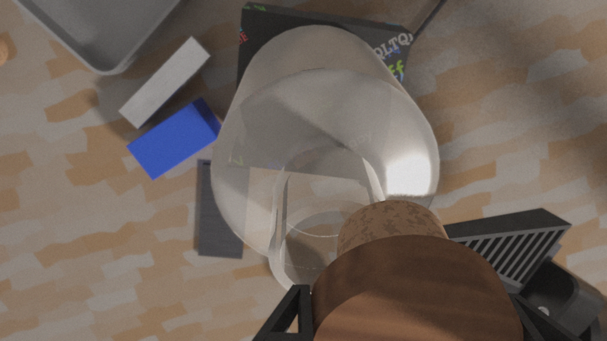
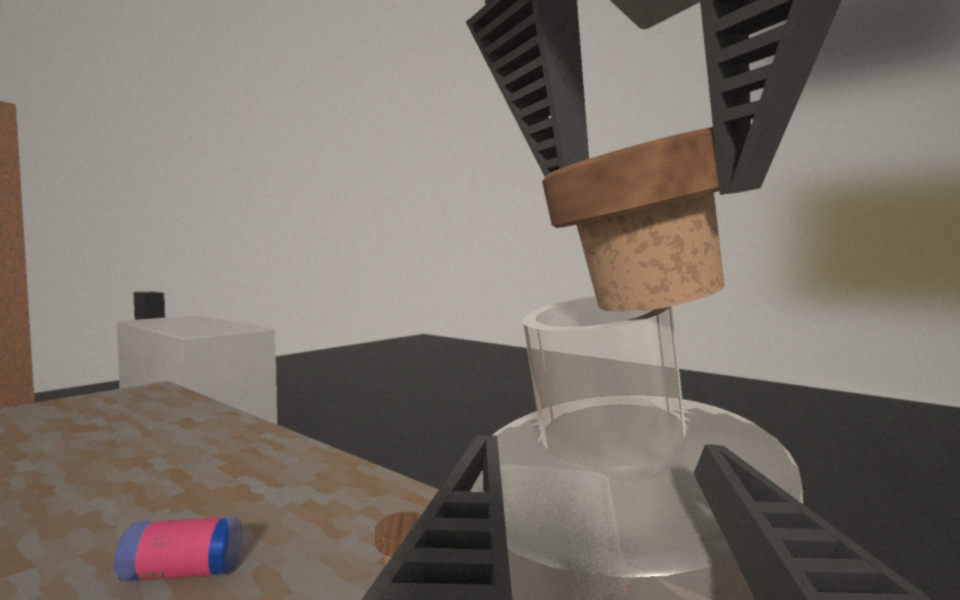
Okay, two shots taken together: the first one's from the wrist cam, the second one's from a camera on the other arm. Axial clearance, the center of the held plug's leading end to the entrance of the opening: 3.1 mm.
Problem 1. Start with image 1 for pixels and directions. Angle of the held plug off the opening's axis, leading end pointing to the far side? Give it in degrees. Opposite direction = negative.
-1

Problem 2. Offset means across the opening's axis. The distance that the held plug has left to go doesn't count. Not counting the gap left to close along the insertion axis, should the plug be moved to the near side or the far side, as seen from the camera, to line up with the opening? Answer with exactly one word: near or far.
far

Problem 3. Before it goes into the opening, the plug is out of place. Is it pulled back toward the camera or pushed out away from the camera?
Pulled back
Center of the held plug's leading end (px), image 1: (390, 243)
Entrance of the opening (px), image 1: (334, 255)
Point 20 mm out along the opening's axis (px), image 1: (340, 309)
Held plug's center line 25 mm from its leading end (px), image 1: (405, 317)
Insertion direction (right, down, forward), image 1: [-0.01, -0.47, 0.88]
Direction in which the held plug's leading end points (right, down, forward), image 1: [0.05, -0.51, 0.86]
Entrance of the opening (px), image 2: (594, 310)
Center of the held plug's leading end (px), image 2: (658, 294)
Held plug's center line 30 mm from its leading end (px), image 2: (634, 172)
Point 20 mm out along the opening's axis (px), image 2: (584, 234)
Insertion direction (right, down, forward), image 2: [0.17, 0.97, 0.17]
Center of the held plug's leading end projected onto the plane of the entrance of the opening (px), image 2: (659, 307)
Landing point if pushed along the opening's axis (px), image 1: (388, 236)

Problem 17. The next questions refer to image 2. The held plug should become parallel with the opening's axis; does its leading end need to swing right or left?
Left

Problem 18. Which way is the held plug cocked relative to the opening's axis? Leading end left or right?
Right
